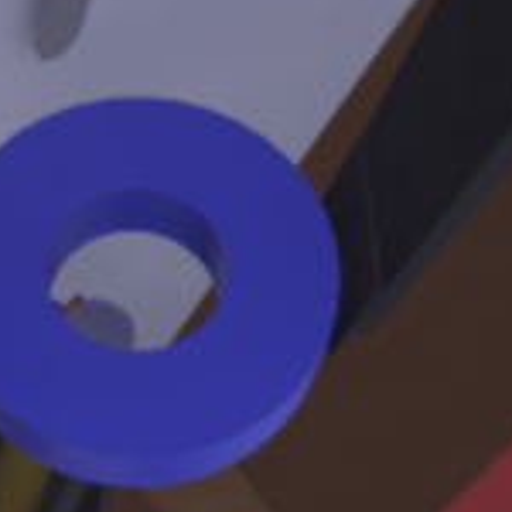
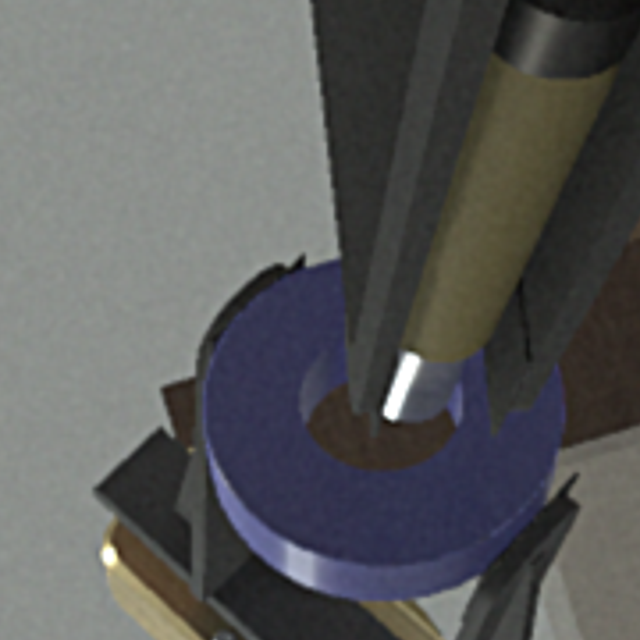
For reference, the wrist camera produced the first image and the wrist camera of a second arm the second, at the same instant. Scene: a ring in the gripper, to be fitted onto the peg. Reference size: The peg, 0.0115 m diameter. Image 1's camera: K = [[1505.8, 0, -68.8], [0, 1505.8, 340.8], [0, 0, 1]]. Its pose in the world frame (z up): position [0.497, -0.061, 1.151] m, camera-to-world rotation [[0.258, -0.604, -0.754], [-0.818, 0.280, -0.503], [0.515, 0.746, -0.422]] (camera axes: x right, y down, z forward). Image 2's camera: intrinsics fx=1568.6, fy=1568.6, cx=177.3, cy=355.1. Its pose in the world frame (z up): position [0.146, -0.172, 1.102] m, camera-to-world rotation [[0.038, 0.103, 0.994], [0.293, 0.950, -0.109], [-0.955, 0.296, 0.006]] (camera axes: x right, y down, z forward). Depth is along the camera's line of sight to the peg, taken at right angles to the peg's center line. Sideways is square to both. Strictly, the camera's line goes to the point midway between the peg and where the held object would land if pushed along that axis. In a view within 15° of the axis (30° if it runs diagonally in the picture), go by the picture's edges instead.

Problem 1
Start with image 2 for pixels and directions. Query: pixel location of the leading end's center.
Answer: [381, 399]
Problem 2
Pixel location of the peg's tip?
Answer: [408, 382]
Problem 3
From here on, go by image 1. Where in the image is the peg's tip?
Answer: [97, 334]
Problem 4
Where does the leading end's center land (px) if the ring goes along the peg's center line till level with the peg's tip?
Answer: [117, 335]
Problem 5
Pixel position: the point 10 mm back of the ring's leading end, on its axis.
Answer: [135, 274]
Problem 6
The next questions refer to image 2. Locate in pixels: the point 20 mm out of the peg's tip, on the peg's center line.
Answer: [385, 440]
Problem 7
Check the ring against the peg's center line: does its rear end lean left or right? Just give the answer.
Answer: right
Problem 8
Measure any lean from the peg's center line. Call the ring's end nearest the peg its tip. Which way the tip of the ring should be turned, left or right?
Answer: It should be turned to the right.
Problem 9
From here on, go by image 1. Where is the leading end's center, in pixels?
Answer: [132, 307]
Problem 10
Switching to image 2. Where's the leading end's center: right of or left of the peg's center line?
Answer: left
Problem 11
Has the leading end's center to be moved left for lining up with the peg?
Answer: no
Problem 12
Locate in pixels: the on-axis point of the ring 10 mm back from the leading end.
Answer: [380, 434]
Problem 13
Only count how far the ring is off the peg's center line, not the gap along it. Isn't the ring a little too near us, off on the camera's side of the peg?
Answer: No
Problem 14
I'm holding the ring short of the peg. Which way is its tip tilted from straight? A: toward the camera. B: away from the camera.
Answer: B
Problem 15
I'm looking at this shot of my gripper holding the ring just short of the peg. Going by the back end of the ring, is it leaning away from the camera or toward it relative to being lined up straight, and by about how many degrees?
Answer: Toward the camera, 2.8°
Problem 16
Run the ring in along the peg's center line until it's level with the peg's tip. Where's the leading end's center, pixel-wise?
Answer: [391, 369]
